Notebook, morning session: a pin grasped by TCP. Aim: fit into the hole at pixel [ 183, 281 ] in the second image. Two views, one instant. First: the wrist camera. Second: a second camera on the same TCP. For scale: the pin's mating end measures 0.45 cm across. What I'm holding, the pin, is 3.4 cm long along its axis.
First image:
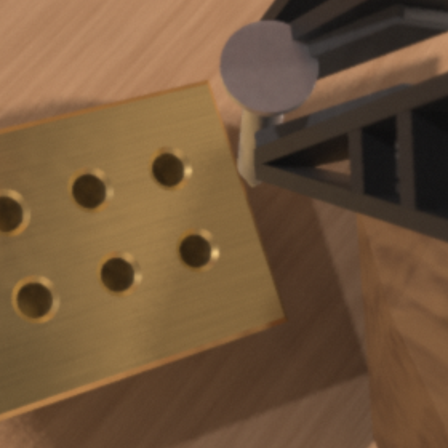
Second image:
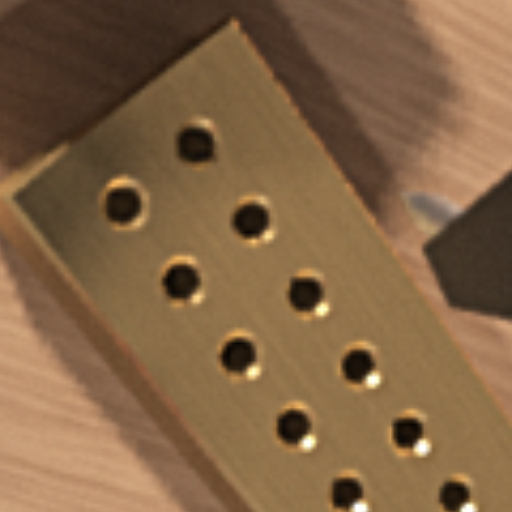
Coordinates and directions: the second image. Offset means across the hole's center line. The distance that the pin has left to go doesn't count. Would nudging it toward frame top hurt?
Yes
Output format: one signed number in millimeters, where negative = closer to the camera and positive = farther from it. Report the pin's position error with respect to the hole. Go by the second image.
7.9
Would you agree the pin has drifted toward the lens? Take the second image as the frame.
No
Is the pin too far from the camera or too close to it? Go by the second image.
Too far from the camera, by 7.9 mm.
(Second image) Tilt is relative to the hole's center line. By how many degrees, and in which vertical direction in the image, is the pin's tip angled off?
21° up
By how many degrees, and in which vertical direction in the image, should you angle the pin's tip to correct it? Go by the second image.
21° down
